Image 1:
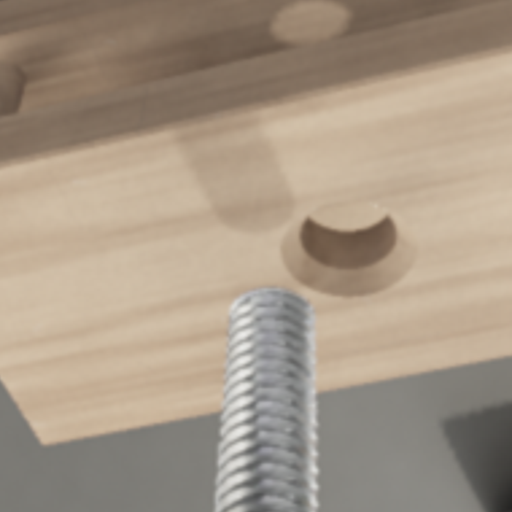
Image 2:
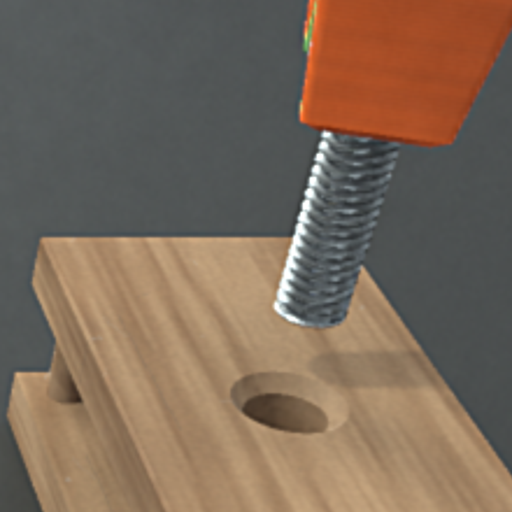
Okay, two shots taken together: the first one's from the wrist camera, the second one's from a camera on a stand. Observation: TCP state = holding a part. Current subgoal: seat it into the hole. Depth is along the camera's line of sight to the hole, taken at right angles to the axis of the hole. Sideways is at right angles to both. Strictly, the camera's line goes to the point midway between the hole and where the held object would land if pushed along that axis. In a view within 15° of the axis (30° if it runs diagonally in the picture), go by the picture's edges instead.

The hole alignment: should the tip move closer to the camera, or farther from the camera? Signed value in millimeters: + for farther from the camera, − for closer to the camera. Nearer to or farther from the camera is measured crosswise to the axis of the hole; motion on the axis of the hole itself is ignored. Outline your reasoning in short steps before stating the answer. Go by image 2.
Image 2: tip at (309,312), hole at (289,401)
Image 1: tip at (272,313), hole at (348,250)
Let g be the gap along the axis, d the offset away from image 2's camera, and s the offset to the right in image 2
s ≈ -0.7 mm
In image 2 it looks 9.7 mm out along the axis: 0.88 g + 0.48 d = 9.7
In image 1 it looks -7.0 mm across the axis (right is positive): -0.98 d + 0.19 s = -7.0
Solving: g = 7.2 mm, d = 7.0 mm
Final answer: -7.0
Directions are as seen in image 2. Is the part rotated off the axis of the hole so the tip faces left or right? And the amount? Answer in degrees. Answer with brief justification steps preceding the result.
Tip at (309,312)
10 mm back along its center line: (335,227)
If it were straight, that would be at (335,227)
The difference has a component of 0.0 px right
At about 9.71 px/mm, that's 0.0 / 9.71 = 0.0 mm
Its rear end leans asin(0.0 / 10) = 0° that way
Final answer: 0°
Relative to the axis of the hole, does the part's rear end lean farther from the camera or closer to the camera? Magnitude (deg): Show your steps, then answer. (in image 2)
Tip at (309,312)
10 mm back along its center line: (335,227)
If it were straight, that would be at (335,227)
The difference has a component of 0.0 px closer to the camera
At about 4.07 px/mm, that's 0.0 / 4.07 = 0.0 mm
Its rear end leans asin(0.0 / 10) = 0° that way
Final answer: 0°
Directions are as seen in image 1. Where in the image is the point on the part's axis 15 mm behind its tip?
(266,477)
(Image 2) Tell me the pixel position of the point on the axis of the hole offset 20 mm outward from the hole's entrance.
(341,232)
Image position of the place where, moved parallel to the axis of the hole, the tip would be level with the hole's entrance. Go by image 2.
(292,370)
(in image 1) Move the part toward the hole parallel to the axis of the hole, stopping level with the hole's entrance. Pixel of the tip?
(274,247)
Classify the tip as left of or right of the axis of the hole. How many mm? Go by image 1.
left, 7.0 mm
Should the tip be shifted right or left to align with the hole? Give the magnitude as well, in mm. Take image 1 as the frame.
right, 7.0 mm
